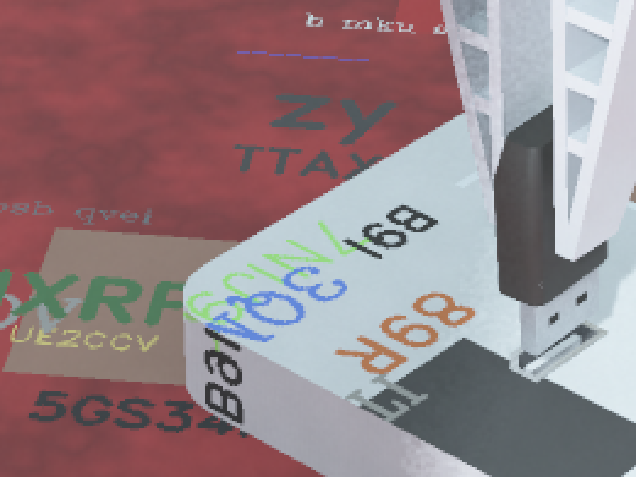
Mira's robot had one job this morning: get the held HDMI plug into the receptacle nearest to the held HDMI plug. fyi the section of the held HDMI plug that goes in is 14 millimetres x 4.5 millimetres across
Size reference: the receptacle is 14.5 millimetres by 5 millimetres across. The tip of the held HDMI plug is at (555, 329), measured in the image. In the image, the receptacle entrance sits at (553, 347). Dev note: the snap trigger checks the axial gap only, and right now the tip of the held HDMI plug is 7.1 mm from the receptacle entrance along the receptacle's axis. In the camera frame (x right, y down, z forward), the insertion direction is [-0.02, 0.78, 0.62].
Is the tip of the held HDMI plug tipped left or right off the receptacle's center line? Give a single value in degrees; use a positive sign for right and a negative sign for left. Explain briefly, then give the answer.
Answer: Tip at (555, 329)
30 mm back along its center line: (548, 142)
If it were straight, that would be at (566, 142)
The difference has a component of 17.8 px left
At about 7.52 px/mm, that's 17.8 / 7.52 = 2.4 mm
Its back end leans asin(2.4 / 30) = 5° that way, so its tip points right
Final answer: 5
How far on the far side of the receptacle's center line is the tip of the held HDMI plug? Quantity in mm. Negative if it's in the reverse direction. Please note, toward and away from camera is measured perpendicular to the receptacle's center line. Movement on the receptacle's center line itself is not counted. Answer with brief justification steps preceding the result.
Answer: Tip at (555, 329), receptacle at (553, 347)
Gap along the axis ≈ 7.1 mm
Pushed straight in, it lands at (553, 370)
Its miss has a component of 23.0 px towards the camera
Scale that way ≈ 4.06 px/mm
Offset = 23.0 / 4.06 = 5.7 mm
Final answer: -5.7
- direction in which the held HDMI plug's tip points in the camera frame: [0.06, 0.79, 0.62]
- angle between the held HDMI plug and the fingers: 5°
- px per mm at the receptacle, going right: 7.0
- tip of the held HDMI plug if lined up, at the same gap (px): (556, 306)
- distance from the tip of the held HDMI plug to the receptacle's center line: 5.7 mm
